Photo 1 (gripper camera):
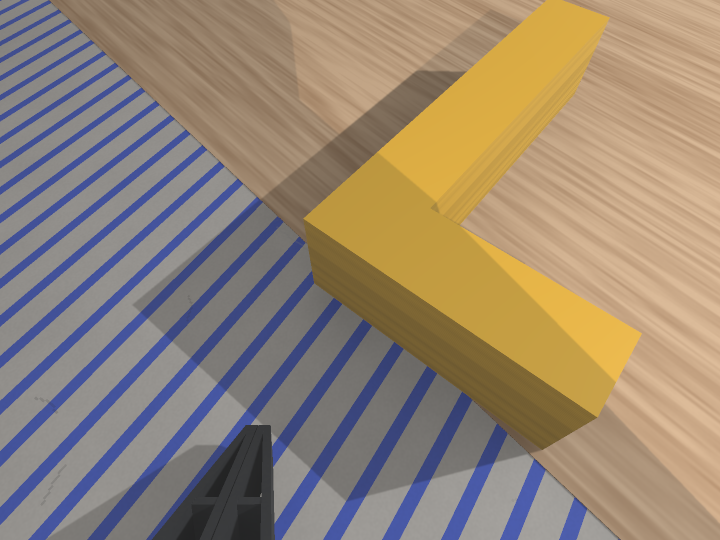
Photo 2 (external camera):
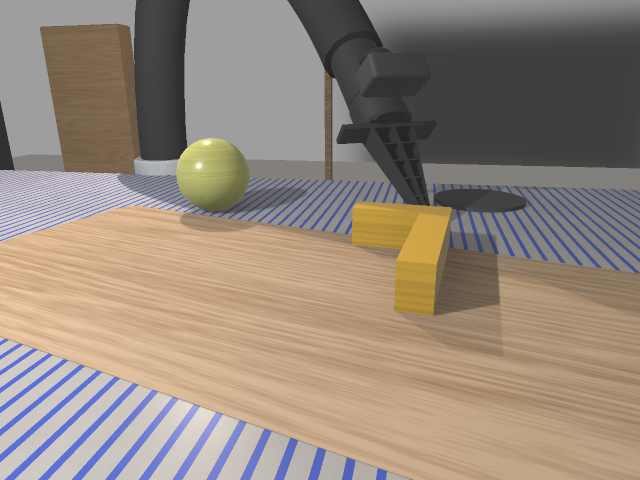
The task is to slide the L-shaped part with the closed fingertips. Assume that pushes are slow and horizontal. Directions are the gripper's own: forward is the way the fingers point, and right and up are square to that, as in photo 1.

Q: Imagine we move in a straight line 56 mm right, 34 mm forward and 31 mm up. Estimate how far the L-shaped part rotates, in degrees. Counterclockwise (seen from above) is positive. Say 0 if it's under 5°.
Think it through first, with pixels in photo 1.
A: The push goes from [259, 444] to [470, 279].
In photo 1, it goes mostly right.
The center of mass is at [475, 185]. Projected to the push's height, it's at [468, 209].
The push's line passes below the center of mass.
Pushing right, below the center of mass, turns it counterclockwise.
Answer: 9
